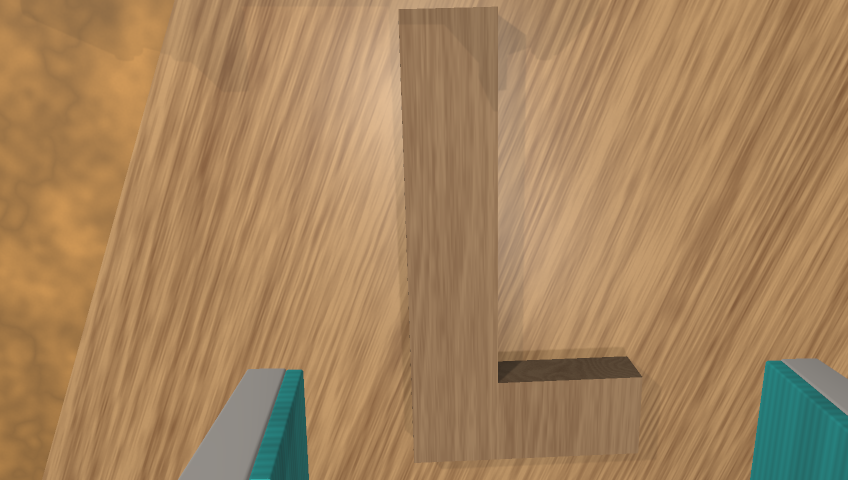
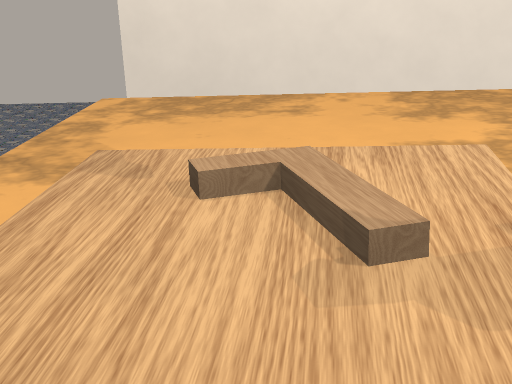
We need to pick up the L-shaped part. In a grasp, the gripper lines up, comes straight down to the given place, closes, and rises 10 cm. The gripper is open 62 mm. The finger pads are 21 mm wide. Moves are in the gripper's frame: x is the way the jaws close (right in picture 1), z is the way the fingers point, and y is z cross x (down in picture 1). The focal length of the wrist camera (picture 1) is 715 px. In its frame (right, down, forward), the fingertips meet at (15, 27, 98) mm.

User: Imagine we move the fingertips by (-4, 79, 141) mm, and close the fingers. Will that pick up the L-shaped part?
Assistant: No
